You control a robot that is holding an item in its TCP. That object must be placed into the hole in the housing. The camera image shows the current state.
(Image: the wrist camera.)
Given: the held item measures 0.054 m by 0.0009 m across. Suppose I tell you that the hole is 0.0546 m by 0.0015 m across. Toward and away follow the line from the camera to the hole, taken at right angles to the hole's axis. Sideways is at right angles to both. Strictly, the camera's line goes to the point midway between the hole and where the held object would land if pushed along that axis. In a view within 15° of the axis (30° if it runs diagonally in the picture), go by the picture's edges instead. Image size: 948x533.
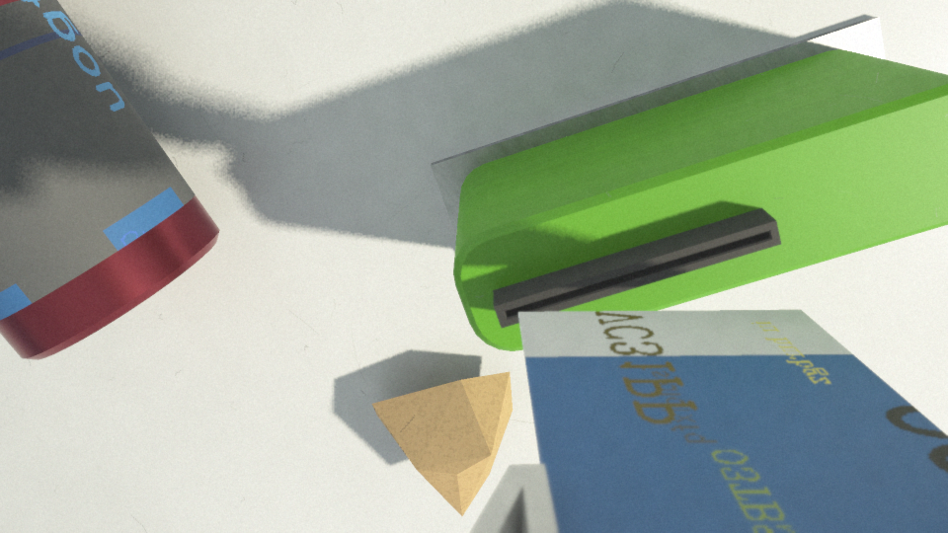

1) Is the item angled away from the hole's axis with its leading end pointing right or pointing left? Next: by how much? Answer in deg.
2 degrees left
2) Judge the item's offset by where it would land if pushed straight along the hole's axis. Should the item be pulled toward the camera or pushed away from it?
pulled
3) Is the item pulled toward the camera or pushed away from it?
pushed
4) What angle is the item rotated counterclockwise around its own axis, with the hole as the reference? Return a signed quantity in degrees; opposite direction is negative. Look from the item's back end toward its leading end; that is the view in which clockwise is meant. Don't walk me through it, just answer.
-18
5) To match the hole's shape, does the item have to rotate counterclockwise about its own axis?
yes
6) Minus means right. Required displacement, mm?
1.0 mm
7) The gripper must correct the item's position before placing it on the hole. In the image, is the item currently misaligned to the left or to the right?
To the right
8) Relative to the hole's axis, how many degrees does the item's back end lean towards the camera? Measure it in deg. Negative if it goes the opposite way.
4
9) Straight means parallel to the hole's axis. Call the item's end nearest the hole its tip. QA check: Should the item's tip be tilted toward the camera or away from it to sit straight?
The tip should be tilted 4° toward the camera.
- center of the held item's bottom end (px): [659, 312]
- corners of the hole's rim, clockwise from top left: [508, 310], [765, 232], [766, 239], [510, 317]
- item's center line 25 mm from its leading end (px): [693, 365]
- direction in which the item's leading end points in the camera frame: [0.00, -0.28, 0.96]
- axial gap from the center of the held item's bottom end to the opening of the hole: 9.4 mm
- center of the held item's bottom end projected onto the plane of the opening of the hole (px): [649, 293]
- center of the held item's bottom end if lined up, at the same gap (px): [644, 294]
